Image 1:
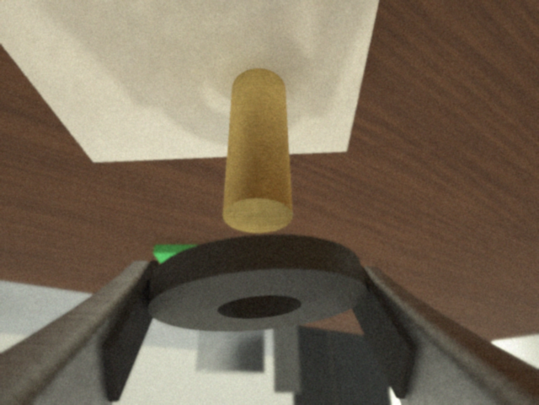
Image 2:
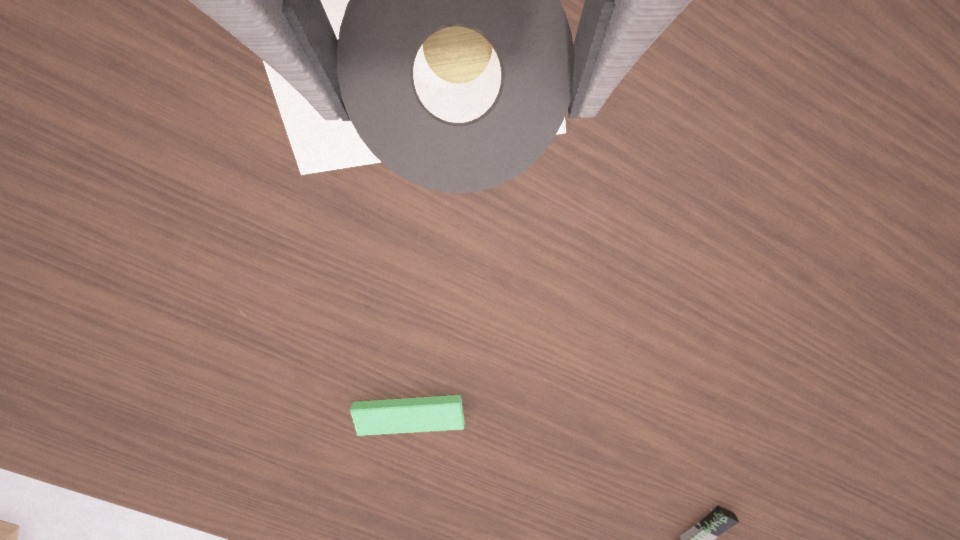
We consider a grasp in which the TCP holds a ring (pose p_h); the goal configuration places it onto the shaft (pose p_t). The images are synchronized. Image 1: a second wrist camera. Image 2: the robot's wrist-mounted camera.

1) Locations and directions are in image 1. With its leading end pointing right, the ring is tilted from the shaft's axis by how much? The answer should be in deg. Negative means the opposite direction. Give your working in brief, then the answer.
Leading end at (257, 279)
10 mm back along its center line: (261, 328)
If it were straight, that would be at (257, 328)
The difference has a component of 3.7 px right
At about 5.06 px/mm, that's 3.7 / 5.06 = 0.7 mm
Its tail end leans asin(0.7 / 10) = 4° that way, so its leading end points left
=> -4
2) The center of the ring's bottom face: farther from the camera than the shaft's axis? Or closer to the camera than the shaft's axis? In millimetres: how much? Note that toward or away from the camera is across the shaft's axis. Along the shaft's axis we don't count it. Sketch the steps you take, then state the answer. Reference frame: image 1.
Leading end at (257, 279), shaft at (257, 217)
Gap along the axis ≈ 11.9 mm
Pushed straight on, it lands at (258, 229)
Its miss has a component of 12.6 px farther from the camera
Scale that way ≈ 2.13 px/mm
Offset = 12.6 / 2.13 = 5.9 mm
=> Farther, 5.9 mm
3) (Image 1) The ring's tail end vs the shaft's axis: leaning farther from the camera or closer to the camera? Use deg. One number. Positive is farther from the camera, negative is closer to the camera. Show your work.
If it were straight, the ring would be seen about 71° from end-on
It's seen about 71° from end-on
Its tail end leans 71 - 71 = 0°
=> 0
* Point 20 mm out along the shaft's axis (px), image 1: (257, 311)
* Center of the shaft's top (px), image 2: (457, 45)
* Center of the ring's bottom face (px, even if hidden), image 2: (457, 76)
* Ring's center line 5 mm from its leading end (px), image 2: (457, 77)
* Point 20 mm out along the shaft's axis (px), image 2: (450, 40)
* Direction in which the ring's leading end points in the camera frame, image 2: [-0.06, -0.42, 0.90]
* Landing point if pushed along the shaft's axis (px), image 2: (460, 75)
